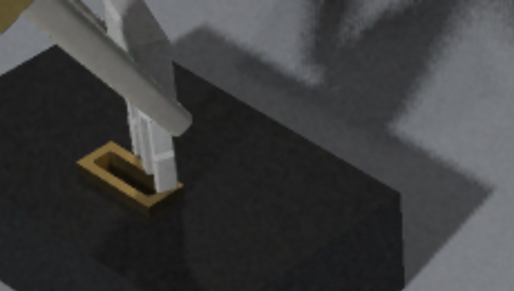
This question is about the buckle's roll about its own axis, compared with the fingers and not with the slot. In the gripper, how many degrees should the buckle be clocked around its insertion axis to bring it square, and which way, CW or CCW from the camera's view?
7.3° CCW
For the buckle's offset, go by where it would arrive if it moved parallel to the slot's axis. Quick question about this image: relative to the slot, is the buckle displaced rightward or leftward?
It's displaced rightward.
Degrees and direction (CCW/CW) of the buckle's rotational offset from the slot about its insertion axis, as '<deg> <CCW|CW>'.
22.5 CW
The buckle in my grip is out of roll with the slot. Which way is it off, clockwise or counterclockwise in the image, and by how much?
Clockwise, by 22.5°.
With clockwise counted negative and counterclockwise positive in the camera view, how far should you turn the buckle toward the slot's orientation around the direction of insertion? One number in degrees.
+22.5°
